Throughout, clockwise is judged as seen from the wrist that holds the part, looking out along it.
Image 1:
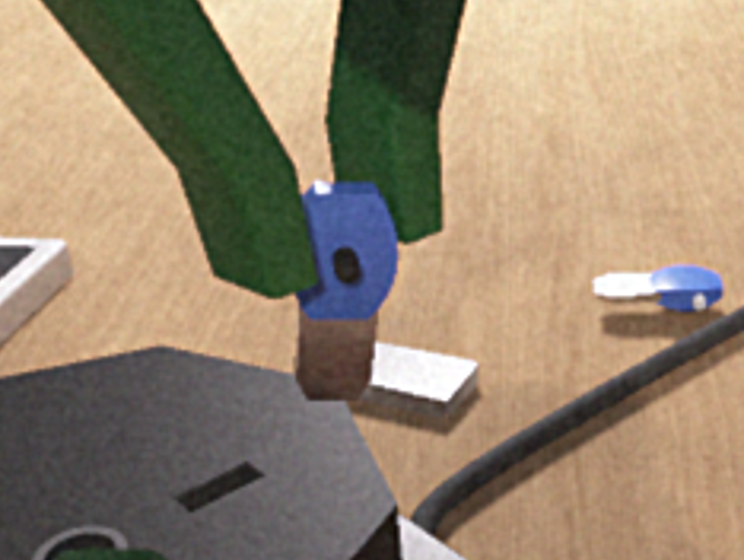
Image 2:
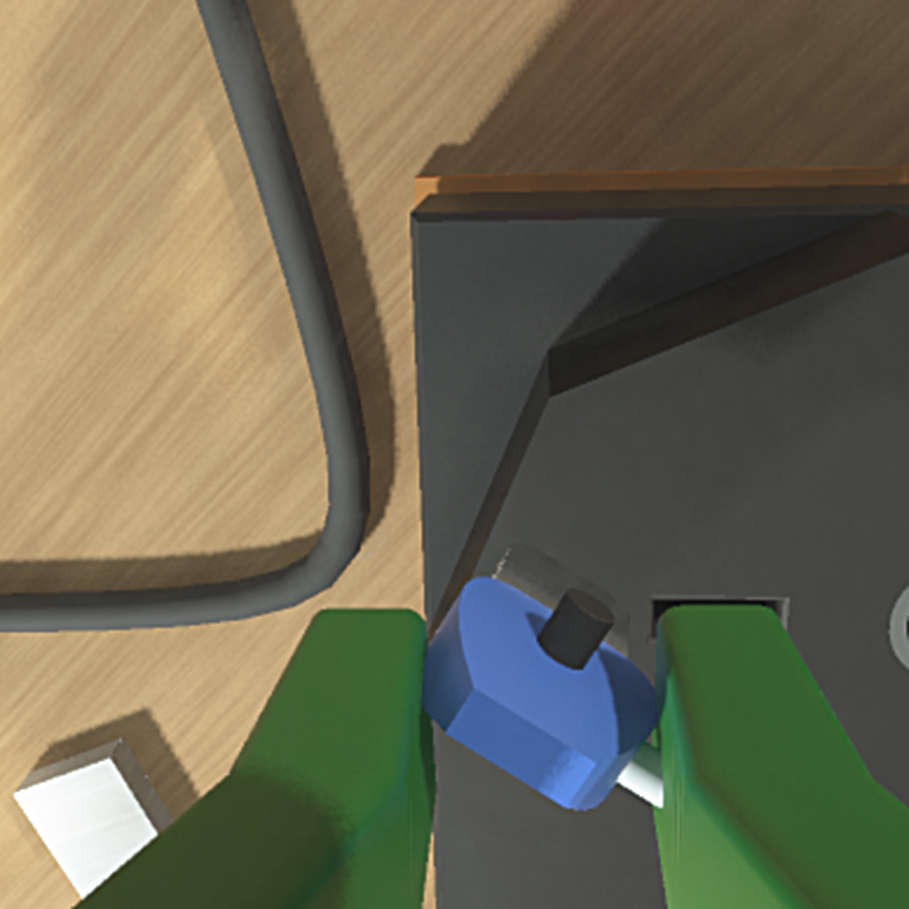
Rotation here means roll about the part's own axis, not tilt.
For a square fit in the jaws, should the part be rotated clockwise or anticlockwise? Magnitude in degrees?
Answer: Anticlockwise, 32°
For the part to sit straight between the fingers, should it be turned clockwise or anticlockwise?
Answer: Anticlockwise
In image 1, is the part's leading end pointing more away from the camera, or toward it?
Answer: Away
